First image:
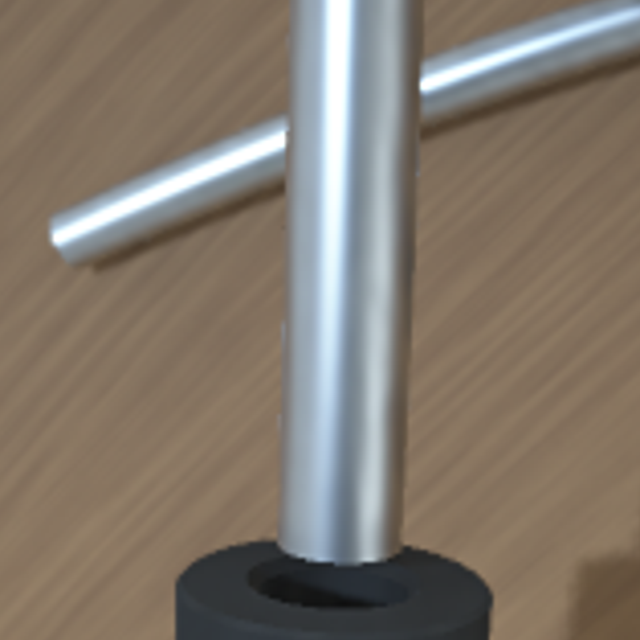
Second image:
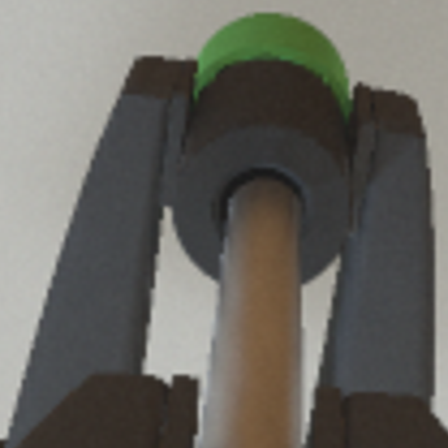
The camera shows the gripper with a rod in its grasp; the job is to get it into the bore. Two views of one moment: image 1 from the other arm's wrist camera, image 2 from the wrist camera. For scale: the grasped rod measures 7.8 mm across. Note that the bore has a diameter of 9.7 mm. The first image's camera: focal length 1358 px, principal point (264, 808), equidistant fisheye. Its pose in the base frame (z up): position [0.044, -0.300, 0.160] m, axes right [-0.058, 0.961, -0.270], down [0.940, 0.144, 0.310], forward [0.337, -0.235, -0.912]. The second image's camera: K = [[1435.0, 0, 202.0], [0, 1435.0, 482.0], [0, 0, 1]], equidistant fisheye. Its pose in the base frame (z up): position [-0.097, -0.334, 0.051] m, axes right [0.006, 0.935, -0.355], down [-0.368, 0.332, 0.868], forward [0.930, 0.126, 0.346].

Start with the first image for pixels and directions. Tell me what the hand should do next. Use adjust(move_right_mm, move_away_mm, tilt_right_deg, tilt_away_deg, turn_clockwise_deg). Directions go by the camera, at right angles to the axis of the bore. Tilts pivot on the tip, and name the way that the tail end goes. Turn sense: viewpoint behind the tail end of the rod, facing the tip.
adjust(-0.2, -0.6, 0, 0, 0)
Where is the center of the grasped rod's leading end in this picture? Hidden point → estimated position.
(339, 544)
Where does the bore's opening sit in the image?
(334, 579)
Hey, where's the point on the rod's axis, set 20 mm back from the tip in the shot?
(350, 225)
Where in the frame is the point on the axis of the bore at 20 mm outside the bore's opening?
(345, 261)
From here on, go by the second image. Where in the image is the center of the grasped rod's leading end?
(264, 212)
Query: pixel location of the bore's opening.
(262, 211)
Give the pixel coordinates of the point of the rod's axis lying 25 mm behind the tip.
(259, 299)
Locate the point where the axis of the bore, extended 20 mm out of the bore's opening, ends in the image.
(258, 276)
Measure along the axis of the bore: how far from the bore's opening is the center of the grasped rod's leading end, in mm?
2.2 mm
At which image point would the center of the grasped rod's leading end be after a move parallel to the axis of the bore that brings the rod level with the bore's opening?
(265, 206)
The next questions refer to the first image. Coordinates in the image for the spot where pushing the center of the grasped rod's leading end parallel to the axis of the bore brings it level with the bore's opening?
(338, 577)
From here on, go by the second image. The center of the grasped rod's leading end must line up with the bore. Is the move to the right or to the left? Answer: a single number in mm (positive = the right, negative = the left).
-0.3
